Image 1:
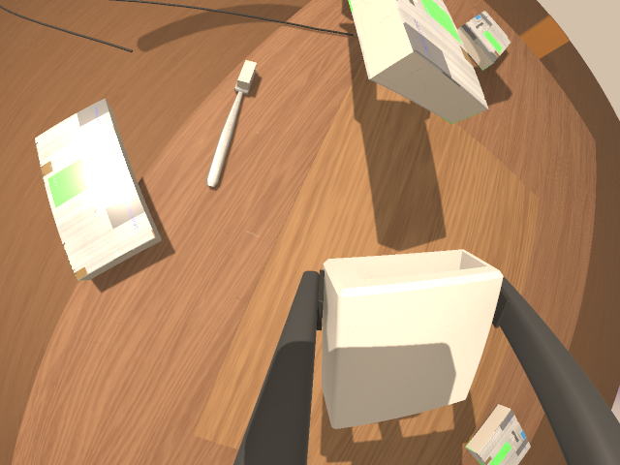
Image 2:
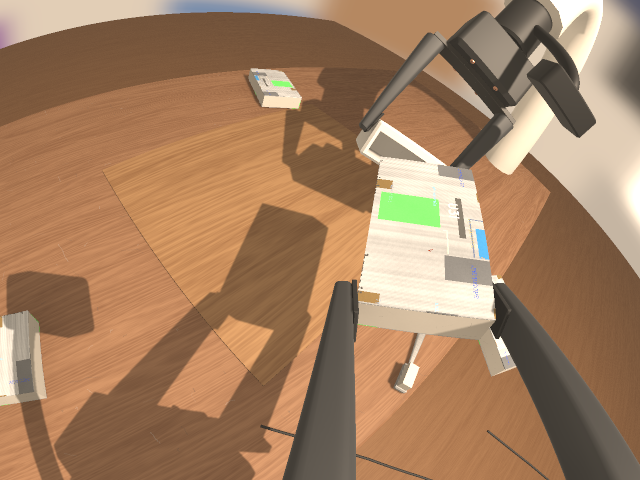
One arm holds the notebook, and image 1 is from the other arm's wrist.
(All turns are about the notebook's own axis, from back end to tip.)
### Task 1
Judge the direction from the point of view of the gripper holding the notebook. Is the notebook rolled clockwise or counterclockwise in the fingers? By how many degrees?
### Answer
Counterclockwise, 2°
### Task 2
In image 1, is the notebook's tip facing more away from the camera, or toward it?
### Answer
Toward
